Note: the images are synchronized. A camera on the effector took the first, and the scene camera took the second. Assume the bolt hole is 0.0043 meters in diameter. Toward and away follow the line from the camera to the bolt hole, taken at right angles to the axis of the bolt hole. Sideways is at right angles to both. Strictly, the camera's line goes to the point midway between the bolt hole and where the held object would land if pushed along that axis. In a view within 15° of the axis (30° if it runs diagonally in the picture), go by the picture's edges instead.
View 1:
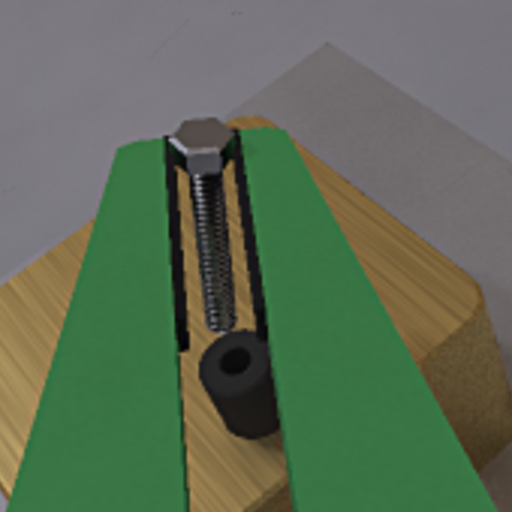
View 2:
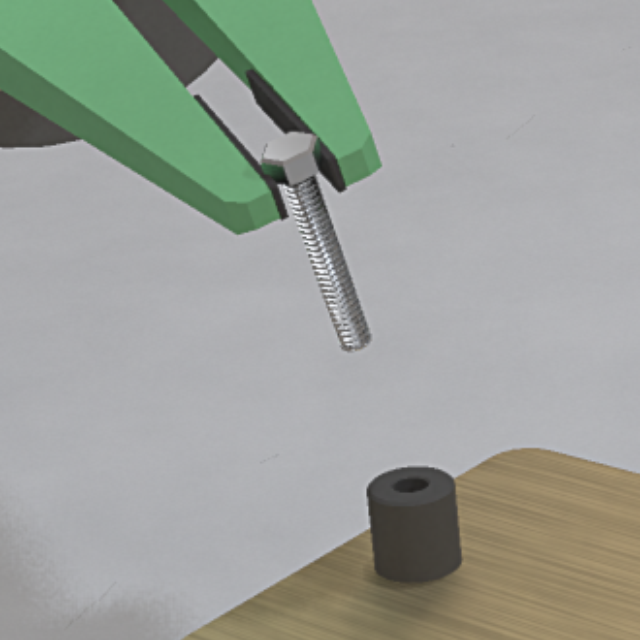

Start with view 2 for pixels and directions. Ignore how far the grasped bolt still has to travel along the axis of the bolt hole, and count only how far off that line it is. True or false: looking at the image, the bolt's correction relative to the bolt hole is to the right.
True
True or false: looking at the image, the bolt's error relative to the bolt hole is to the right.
False
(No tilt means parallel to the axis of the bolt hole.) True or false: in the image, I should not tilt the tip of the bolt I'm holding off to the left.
False
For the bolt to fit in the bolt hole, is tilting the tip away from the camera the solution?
No
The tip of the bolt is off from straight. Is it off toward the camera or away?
away
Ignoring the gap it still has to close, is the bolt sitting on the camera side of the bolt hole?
No
